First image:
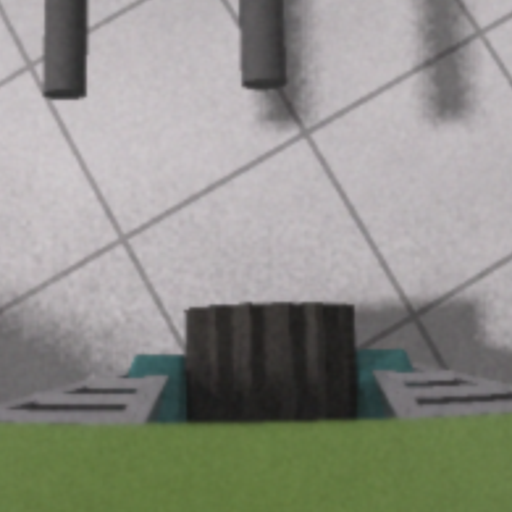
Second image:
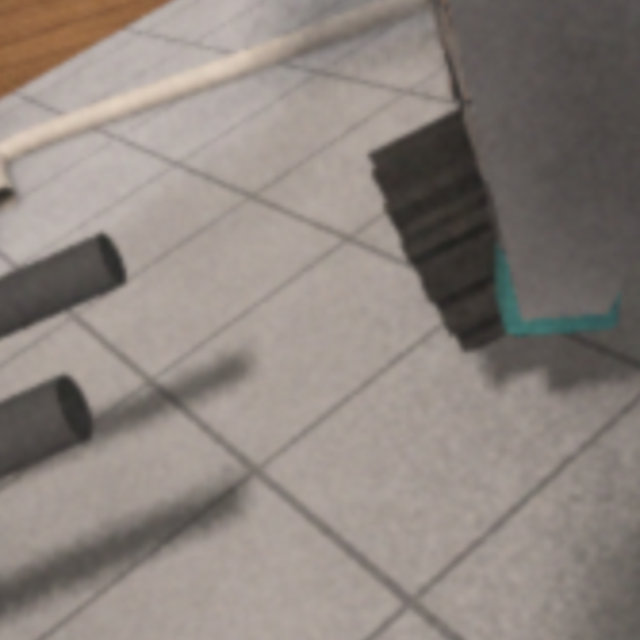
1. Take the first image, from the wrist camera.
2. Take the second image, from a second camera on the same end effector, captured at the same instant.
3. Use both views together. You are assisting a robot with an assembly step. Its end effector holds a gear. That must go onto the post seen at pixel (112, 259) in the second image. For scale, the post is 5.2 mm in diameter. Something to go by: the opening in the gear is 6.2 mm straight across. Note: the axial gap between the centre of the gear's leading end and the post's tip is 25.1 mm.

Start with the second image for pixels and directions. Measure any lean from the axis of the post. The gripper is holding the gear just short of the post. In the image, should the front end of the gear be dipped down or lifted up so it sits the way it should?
up
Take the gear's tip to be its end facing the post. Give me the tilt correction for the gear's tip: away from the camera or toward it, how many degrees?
Toward the camera, 2°
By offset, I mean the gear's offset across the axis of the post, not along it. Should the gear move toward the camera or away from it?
toward
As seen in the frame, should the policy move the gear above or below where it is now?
Above
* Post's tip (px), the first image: x=264, y=84
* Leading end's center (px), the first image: x=269, y=308
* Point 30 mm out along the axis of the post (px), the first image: x=273, y=351
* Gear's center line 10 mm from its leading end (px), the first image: x=271, y=390
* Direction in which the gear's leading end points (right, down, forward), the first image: [-0.02, -0.98, 0.21]
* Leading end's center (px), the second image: x=420, y=251
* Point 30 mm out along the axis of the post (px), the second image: x=420, y=124
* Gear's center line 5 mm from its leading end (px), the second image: x=468, y=227
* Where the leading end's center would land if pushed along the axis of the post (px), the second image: x=170, y=360
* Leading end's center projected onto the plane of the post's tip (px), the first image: x=262, y=107
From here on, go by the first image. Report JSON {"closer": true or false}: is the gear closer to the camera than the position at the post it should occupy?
{"closer": false}
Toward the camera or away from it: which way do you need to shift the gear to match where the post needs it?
Toward
